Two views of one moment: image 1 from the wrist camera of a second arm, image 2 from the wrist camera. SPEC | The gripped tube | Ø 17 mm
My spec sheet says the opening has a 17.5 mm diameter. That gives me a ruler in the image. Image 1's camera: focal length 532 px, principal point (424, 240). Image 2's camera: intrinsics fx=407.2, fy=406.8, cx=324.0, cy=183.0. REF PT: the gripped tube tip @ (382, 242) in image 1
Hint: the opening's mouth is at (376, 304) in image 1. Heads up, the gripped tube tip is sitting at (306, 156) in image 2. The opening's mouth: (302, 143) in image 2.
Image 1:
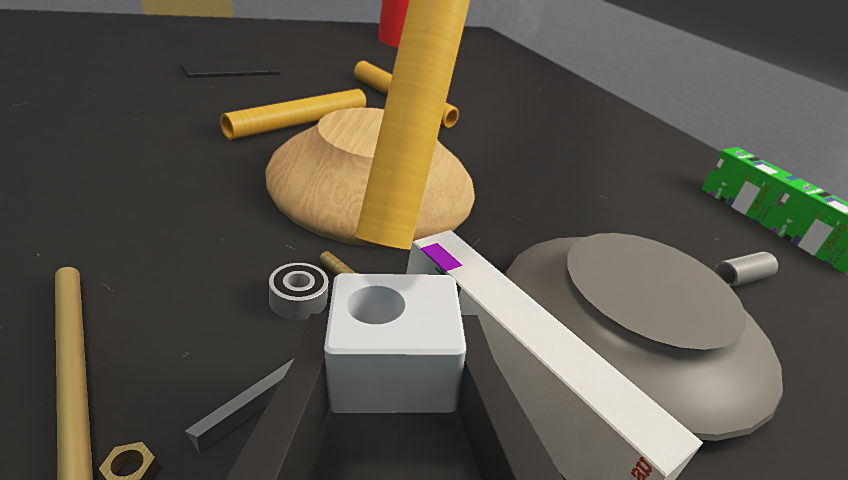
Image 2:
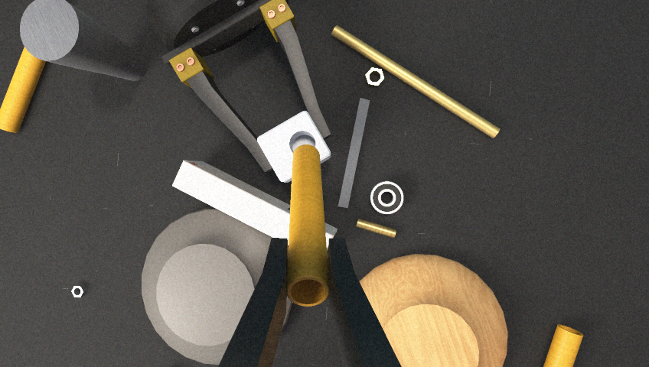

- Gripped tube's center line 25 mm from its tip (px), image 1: (402, 160)
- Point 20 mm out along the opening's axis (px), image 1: (376, 249)
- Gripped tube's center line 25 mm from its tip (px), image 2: (306, 176)
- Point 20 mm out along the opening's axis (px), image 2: (299, 140)
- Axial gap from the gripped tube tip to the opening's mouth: 15.5 mm
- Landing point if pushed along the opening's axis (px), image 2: (307, 158)
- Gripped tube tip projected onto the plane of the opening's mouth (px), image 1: (382, 282)
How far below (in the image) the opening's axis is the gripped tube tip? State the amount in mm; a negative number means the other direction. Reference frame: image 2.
9.6
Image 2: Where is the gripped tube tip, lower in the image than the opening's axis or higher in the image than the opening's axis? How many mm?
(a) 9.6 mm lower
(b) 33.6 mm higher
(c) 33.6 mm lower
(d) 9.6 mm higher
a
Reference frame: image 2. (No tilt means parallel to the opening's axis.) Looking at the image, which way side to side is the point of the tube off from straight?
Left
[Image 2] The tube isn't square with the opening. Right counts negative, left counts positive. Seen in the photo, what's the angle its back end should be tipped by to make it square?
4°
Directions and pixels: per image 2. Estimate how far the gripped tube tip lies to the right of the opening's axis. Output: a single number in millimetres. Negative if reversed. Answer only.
3.6
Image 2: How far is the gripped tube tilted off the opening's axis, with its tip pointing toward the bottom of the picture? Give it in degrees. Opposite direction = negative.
-32
